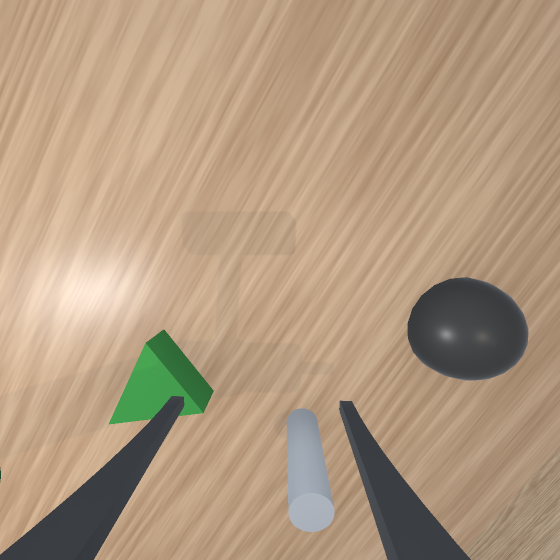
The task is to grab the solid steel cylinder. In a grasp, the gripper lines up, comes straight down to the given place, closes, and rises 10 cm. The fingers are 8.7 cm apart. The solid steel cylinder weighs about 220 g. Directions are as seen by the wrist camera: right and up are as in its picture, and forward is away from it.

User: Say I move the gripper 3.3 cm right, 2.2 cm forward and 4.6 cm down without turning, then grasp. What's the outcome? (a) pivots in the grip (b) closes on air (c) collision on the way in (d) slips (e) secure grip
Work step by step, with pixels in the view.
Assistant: Open fingertips: [248, 454] and [382, 458]
Their height above the table: 3.1 cm
Way in: clear.
The fingers overlap it by 3.3 cm from their tips.
Width at the pads: 2.3 cm
Once gripped, the pads press on it head-on.
Weight: about 220 g
Center of mass: [305, 458], 0.0 cm horizontally from the middle of where it's gripped
The pads can hold that.
Answer: e
